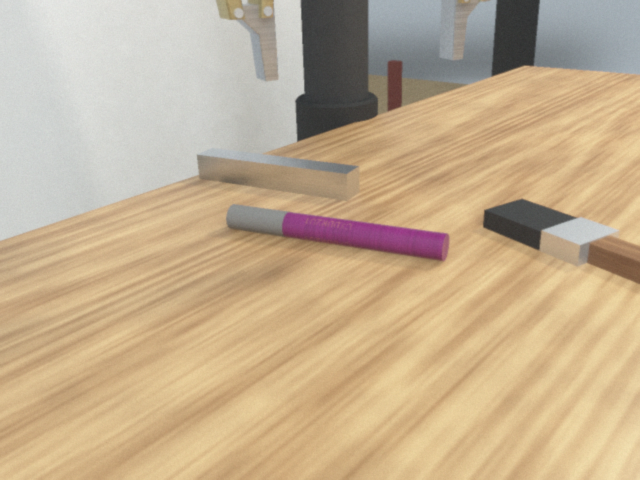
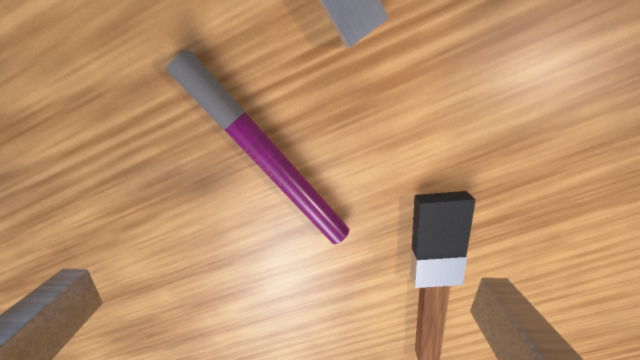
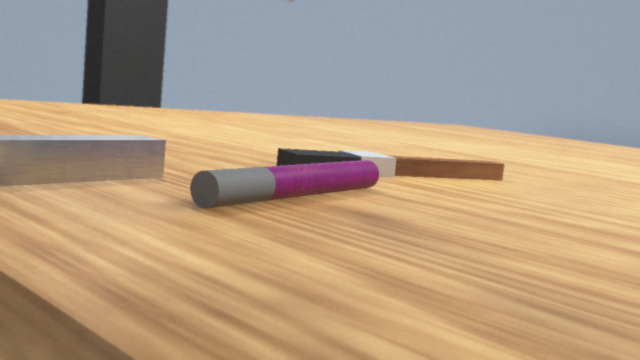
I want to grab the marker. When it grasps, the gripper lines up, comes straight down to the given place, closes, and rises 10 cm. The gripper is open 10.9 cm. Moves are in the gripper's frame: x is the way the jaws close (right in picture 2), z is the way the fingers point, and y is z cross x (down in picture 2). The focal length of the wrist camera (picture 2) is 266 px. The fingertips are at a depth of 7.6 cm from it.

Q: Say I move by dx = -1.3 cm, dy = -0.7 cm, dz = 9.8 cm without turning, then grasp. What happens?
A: It's held firmly, and lifts cleanly.
